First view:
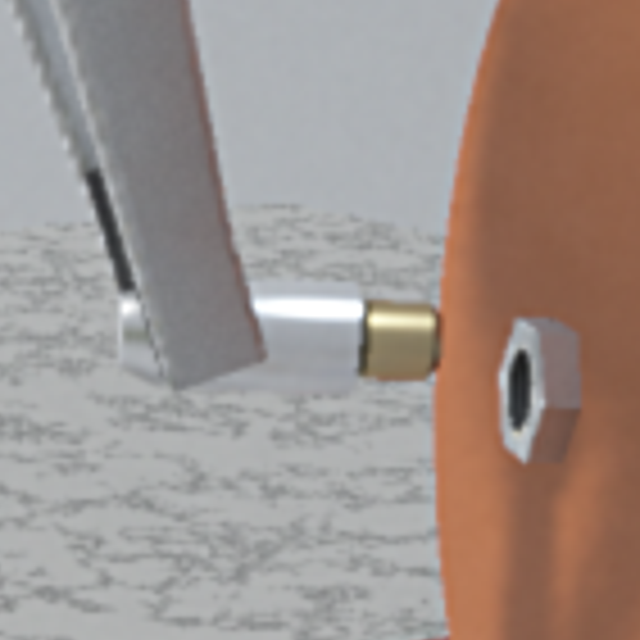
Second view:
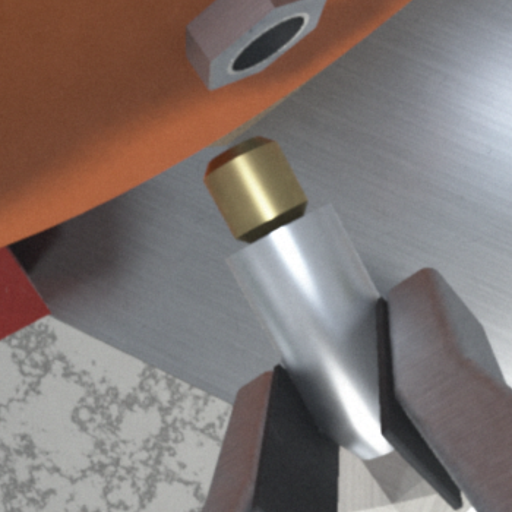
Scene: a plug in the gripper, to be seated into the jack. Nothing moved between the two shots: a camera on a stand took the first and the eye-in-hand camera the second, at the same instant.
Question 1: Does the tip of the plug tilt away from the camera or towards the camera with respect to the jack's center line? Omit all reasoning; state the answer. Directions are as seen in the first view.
Towards
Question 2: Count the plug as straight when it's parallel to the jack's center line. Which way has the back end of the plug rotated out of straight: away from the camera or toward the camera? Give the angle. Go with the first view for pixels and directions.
Away from the camera, 7°
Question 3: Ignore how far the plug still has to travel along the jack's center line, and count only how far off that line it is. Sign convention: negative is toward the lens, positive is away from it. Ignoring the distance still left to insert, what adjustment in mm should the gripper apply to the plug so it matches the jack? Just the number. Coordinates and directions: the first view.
-11.3
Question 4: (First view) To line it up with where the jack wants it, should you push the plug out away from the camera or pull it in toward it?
Pull in
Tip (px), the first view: (438, 342)
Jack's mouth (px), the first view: (519, 390)
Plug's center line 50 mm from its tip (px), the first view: (132, 331)
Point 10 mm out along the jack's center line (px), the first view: (458, 389)
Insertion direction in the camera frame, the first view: [1.00, 0.01, 0.06]
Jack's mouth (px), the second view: (268, 44)
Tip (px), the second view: (234, 150)
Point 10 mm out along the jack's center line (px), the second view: (305, 99)
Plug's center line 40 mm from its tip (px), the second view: (355, 374)
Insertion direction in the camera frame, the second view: [-0.56, -0.82, -0.08]
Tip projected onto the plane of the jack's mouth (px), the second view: (195, 92)
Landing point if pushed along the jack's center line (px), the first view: (501, 343)
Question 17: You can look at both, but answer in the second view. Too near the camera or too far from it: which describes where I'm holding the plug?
Too near the camera.
